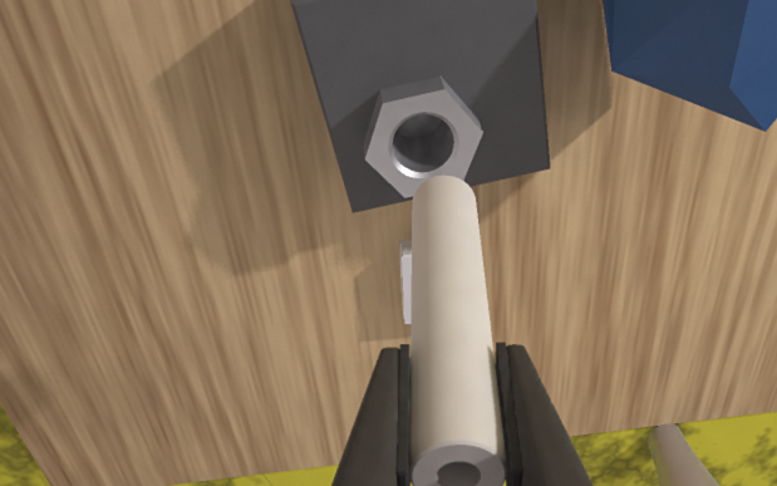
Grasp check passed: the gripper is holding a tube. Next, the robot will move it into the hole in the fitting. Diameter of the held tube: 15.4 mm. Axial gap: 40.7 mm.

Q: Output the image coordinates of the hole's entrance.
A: (423, 146)
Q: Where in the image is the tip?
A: (444, 204)
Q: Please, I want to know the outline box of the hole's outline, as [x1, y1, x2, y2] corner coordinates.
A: [392, 116, 454, 174]
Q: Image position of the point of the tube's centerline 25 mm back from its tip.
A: (447, 262)
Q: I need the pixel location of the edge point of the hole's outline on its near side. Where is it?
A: (416, 117)
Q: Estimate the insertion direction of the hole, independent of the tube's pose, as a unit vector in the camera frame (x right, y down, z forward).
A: [-0.13, -0.68, 0.73]
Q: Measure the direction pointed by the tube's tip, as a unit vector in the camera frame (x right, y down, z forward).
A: [-0.02, -0.66, 0.75]
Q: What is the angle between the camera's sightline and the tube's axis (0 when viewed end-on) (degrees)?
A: 28.9
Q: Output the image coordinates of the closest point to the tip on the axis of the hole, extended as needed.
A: (442, 223)
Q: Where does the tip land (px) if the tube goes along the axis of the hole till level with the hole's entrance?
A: (424, 128)
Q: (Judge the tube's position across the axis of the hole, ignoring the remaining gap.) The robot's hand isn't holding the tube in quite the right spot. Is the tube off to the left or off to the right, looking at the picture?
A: It's off to the right.
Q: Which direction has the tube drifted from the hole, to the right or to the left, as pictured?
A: It has drifted to the right.
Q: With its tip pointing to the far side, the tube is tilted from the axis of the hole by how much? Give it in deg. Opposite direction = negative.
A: 3.1
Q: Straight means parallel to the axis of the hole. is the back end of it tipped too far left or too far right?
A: left
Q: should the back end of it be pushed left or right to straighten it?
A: right
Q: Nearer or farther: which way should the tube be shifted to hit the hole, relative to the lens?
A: Farther
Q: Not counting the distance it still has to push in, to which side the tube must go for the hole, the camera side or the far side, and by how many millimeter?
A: To the far side, 5 mm.
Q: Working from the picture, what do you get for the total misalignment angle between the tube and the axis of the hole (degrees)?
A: 6.3
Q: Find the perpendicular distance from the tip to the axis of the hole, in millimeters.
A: 5
